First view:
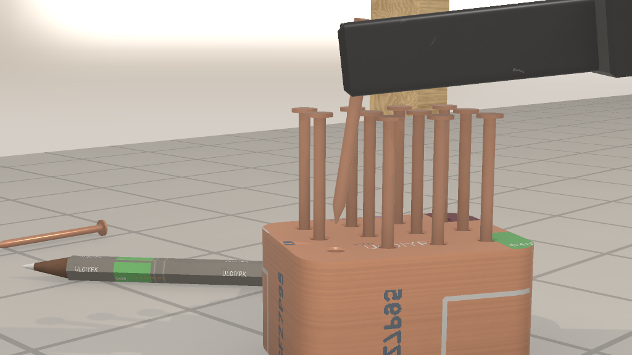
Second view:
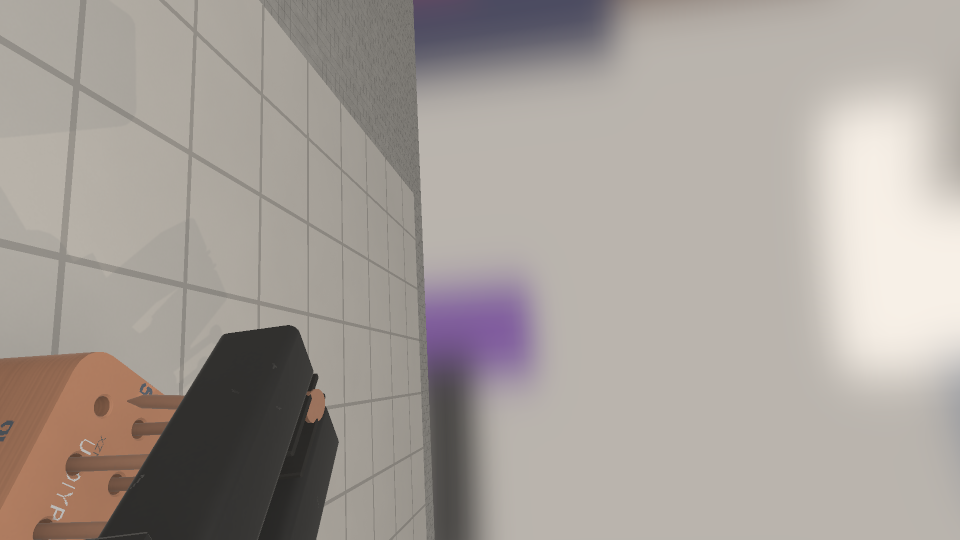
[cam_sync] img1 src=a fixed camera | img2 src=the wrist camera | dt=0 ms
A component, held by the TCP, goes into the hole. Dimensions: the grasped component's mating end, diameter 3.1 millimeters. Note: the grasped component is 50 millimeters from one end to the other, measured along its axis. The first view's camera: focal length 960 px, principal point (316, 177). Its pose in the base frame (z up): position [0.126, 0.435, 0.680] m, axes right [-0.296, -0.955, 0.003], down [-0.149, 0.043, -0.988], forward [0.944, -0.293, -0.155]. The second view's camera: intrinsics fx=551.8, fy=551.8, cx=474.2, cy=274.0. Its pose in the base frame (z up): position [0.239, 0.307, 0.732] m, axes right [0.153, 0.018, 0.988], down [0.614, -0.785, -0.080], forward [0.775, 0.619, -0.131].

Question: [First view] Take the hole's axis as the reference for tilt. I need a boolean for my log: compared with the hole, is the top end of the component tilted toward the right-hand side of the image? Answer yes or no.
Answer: yes
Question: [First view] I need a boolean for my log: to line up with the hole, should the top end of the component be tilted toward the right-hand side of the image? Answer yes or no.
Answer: no
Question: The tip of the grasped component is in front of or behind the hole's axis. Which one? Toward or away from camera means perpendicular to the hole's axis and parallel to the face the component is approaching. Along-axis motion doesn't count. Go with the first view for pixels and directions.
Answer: In front
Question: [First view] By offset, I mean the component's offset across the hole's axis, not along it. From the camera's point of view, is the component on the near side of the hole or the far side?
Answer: The near side.
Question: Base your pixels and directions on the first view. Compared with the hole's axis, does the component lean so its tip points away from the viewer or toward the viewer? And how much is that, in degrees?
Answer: Away, 3°
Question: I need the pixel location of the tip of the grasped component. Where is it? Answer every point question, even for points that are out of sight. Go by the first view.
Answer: (335, 223)
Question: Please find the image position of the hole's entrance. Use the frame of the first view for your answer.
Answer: (335, 249)
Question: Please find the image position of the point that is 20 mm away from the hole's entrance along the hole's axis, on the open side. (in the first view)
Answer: (336, 169)
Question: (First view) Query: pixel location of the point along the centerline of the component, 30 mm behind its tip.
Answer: (355, 103)
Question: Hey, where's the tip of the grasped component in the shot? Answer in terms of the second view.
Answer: (127, 401)
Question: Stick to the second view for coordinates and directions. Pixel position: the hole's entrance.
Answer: (103, 406)
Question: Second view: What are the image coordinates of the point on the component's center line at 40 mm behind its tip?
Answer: (275, 404)
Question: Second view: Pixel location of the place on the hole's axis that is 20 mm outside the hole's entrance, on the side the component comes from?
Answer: (181, 401)
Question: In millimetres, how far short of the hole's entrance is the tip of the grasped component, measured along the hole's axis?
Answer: 6.9 mm
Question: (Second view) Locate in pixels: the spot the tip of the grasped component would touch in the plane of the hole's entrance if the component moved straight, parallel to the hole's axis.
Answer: (101, 402)
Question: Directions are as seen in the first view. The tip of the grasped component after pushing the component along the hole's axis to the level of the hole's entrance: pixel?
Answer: (335, 250)
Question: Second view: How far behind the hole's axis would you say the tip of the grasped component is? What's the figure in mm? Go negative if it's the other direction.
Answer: -0.8
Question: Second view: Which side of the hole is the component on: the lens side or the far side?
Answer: the lens side
